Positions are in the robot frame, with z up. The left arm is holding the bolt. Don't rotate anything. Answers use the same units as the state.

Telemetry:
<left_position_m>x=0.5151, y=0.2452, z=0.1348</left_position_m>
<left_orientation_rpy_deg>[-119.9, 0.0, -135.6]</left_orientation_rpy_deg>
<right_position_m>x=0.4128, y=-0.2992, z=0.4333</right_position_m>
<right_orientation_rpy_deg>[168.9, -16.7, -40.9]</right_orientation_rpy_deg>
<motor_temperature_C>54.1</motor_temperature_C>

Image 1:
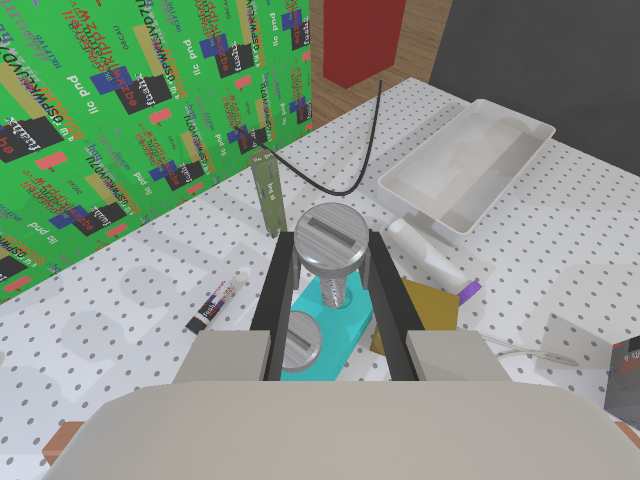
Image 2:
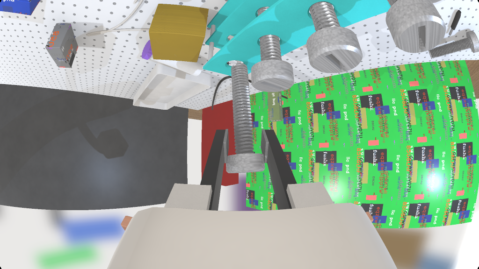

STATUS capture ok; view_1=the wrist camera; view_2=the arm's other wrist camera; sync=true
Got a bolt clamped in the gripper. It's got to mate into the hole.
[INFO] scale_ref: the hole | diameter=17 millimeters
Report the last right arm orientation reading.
[168.9, -16.7, -40.9]
